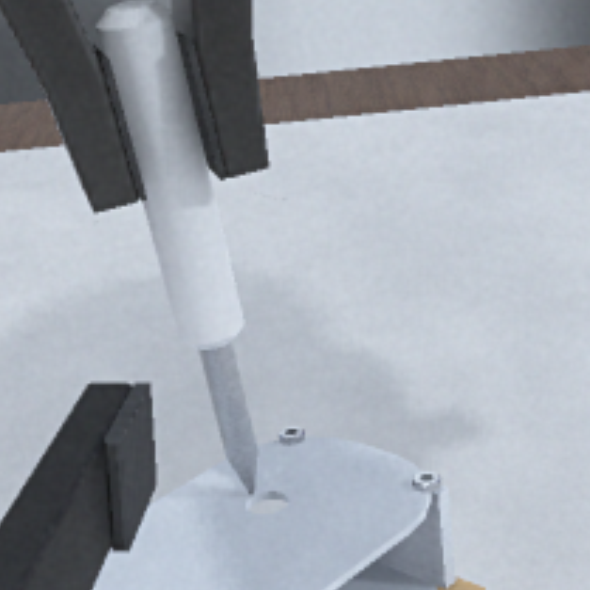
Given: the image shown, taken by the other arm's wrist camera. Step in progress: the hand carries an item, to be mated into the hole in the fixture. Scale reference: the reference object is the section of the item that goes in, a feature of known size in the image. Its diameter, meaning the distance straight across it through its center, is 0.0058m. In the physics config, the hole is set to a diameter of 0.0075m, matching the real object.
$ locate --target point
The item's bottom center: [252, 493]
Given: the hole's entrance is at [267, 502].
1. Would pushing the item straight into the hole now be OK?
Not yet. Tilt the item's tail end 5 deg to the right, pivoting on its bottom. Move the item 2.5 mm to the right and 3.6 mm toward the viewer. Then push it straight in.
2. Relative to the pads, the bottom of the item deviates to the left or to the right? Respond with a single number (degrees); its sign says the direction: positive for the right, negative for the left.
0
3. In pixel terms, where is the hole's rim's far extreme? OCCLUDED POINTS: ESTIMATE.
[266, 492]
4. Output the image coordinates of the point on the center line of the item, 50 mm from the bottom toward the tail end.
[187, 234]
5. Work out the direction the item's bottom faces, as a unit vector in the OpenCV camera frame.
[0.16, 0.87, 0.46]
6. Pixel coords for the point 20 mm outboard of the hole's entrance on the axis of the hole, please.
[253, 401]
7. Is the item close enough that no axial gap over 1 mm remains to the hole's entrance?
Yes
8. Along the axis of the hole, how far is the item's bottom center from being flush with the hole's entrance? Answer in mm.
0.2 mm
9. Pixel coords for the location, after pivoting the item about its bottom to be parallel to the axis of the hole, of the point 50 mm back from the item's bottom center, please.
[213, 227]
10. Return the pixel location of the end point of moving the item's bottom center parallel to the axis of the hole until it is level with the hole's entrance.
[252, 494]
